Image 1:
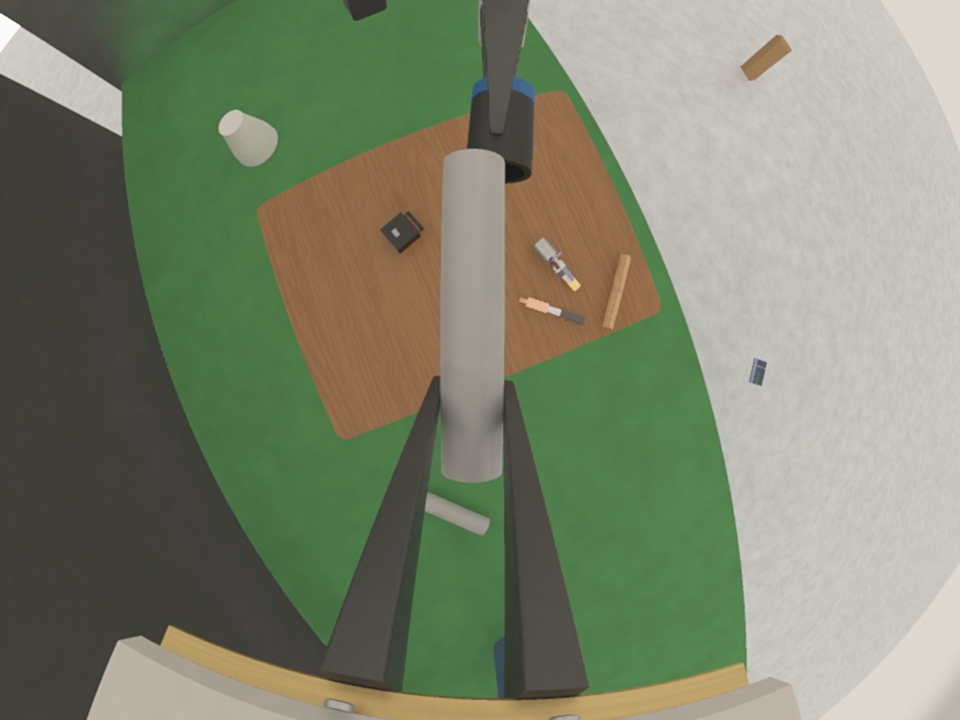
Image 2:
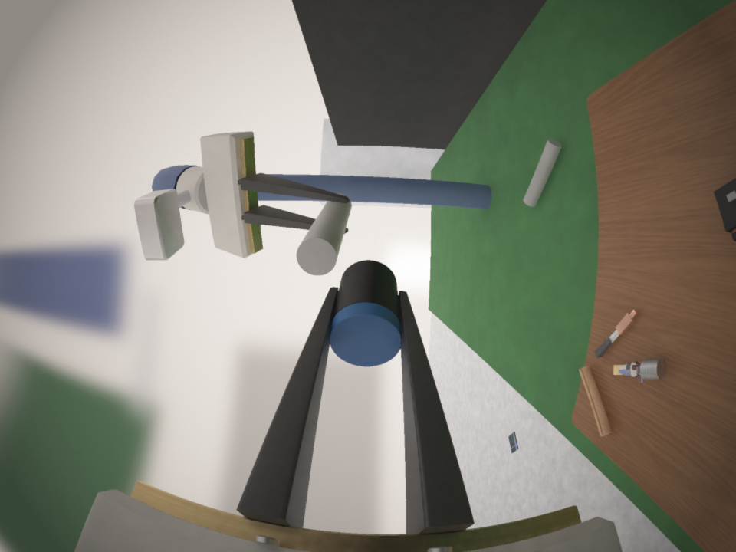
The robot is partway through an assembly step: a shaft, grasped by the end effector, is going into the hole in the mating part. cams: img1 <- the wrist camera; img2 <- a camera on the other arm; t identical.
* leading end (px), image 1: (473, 161)
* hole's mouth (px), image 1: (498, 172)
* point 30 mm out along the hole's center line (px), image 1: (493, 241)
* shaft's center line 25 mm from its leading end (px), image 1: (473, 230)
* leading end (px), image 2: (316, 257)
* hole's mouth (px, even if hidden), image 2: (368, 284)
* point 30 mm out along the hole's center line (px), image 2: (370, 256)
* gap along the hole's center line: 8 mm
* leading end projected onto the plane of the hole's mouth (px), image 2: (313, 264)
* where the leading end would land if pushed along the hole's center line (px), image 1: (475, 142)
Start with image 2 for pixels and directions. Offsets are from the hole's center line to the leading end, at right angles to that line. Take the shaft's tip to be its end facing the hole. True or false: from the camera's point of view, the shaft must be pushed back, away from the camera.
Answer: True
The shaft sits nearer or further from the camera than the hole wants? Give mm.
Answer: Nearer, 4 mm.
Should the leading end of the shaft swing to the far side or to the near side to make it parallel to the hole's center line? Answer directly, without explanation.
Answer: far side
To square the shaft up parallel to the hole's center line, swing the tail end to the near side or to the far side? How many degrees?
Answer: near side, 4°
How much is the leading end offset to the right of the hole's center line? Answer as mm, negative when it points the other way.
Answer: -28
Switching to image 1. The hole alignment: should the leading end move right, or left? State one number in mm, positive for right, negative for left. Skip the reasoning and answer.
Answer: +9
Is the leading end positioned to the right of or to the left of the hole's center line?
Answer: left
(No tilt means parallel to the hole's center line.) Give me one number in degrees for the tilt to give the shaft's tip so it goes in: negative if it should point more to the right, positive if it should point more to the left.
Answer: -4°
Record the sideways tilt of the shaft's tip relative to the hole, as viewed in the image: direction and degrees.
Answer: Left, 4°
